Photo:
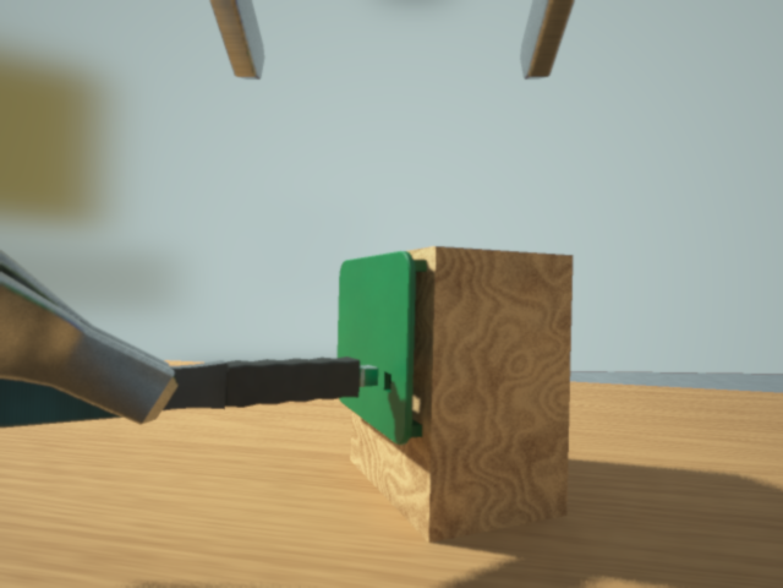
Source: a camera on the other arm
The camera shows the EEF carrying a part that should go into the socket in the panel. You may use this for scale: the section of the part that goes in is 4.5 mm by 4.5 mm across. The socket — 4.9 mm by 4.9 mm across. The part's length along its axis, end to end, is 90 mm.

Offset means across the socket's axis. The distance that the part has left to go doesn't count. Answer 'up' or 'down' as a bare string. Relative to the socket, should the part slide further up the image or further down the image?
down

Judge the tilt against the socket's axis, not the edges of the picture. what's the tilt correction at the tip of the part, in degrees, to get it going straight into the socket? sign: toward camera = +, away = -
+10°
